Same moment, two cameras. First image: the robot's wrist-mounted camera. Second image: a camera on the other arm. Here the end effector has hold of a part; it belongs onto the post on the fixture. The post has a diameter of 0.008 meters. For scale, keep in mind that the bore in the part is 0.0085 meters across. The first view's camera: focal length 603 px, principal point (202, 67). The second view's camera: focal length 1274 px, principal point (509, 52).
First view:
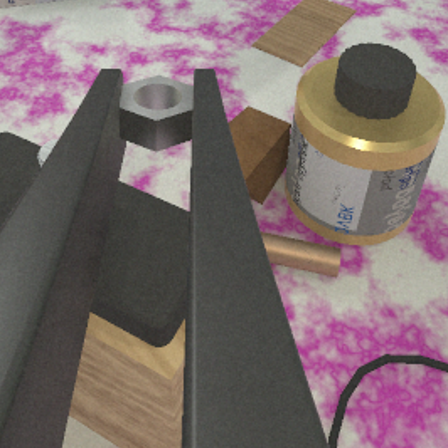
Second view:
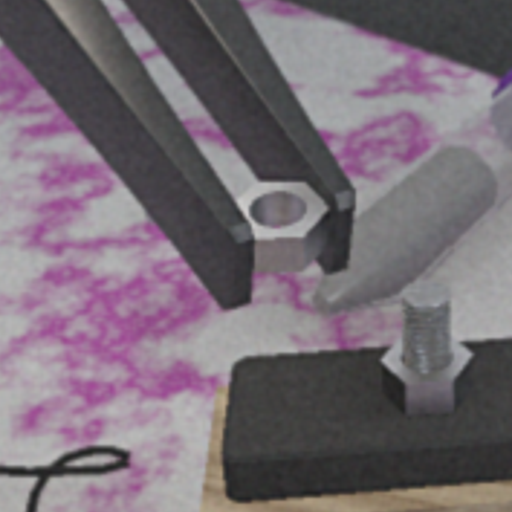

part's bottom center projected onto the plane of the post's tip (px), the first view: (160, 175)
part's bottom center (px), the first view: (157, 127)
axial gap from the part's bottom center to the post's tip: 13 mm
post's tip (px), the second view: (425, 292)
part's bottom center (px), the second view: (279, 245)

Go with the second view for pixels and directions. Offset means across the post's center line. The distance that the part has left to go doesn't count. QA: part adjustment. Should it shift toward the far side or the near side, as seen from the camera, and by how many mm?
Far side, 4 mm

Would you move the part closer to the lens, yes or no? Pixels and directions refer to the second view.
No

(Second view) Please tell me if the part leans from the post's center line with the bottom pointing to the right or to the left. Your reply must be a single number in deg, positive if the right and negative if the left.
-2
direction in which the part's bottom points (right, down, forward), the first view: [-0.04, 0.87, 0.50]

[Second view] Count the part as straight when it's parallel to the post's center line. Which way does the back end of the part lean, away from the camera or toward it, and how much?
Toward the camera, 9 degrees.

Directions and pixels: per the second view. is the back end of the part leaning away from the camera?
no
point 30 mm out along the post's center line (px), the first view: (31, 30)
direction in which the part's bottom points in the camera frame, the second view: [-0.06, 0.85, 0.52]
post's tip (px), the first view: (57, 151)
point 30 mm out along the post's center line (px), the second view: (421, 121)
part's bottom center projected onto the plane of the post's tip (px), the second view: (284, 318)

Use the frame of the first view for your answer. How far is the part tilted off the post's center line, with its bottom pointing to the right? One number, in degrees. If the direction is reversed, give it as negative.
-4

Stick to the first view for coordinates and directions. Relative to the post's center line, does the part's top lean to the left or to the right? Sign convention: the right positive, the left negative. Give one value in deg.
4
